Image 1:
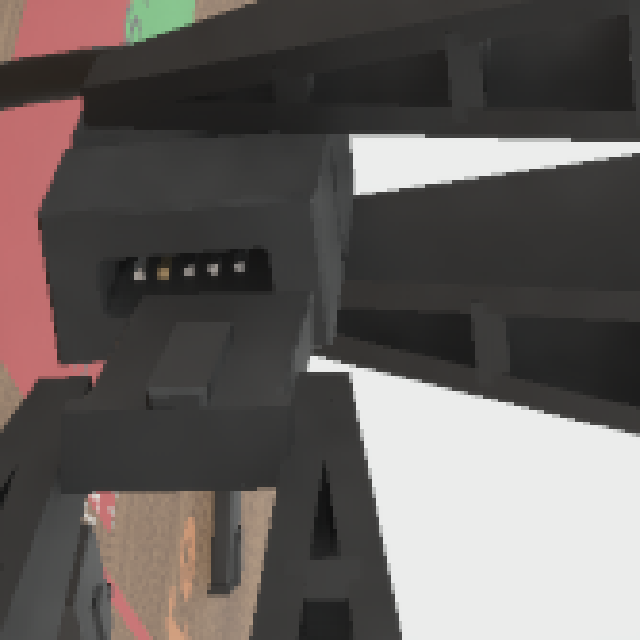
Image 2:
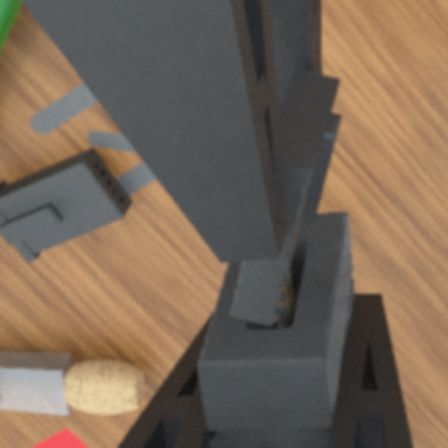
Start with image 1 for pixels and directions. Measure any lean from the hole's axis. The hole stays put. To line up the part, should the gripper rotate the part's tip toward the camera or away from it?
Rotate the tip 16° toward the camera.

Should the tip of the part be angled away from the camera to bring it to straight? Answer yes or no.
no

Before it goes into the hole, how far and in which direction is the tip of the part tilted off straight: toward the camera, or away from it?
16° away from the camera

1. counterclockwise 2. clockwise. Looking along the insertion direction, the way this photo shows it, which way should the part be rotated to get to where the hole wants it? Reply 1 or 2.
1

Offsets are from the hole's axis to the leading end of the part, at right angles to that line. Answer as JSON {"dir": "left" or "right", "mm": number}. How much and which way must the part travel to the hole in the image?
{"dir": "left", "mm": 4}

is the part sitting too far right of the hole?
yes

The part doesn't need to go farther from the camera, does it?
Yes, it does.

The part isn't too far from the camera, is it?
No, it isn't.

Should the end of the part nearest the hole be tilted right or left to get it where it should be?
left

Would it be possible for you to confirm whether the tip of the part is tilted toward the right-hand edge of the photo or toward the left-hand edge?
It is tilted toward the right-hand edge.

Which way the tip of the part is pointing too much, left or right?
It points too much to the right.
